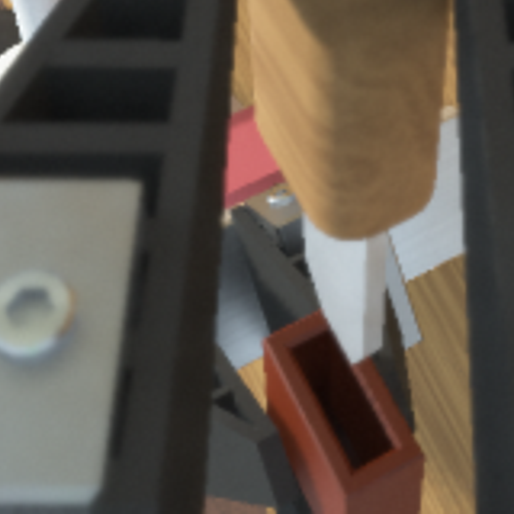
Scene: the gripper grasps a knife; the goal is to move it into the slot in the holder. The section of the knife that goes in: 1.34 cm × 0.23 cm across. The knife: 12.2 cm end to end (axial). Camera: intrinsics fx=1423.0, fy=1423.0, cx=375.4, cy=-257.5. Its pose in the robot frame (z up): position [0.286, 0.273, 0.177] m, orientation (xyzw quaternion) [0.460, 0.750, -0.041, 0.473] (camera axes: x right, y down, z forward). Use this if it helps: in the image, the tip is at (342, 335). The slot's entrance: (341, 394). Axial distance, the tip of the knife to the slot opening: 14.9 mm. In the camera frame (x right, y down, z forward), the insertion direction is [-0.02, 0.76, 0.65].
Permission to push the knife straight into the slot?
Yes. It's lined up and straight, so push it straight in.
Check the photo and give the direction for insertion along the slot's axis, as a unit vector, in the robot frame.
[0.99, 0.10, -0.06]
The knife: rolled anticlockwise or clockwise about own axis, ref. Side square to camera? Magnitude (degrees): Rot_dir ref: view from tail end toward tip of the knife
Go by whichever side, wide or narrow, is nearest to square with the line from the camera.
Anticlockwise, 29°
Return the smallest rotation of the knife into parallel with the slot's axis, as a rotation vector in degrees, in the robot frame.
[0, 0, 0]
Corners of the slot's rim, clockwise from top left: (290, 345), (329, 325), (395, 445), (354, 469)
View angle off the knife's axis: 27°
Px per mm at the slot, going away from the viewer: 8.4
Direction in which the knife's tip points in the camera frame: [-0.02, 0.76, 0.65]
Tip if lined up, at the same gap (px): (341, 333)
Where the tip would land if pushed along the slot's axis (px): (341, 396)
